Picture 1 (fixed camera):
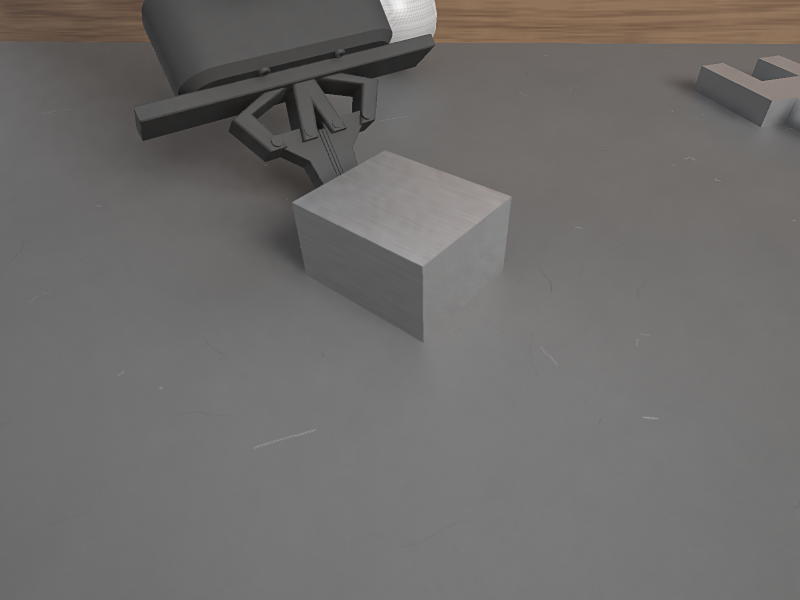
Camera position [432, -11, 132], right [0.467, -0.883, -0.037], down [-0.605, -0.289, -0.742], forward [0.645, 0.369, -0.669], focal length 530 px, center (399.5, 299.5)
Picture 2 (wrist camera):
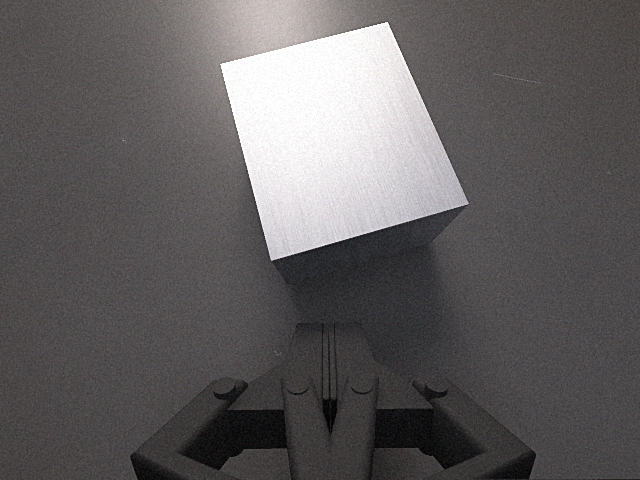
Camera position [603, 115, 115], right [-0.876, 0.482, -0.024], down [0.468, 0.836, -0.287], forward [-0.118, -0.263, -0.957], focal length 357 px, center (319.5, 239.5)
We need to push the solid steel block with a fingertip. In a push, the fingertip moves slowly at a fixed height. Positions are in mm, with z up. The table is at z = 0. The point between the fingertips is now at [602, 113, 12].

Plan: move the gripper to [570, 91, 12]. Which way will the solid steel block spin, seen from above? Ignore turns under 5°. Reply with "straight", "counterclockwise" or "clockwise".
counterclockwise

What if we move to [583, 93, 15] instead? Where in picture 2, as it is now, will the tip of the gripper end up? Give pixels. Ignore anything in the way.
[351, 243]
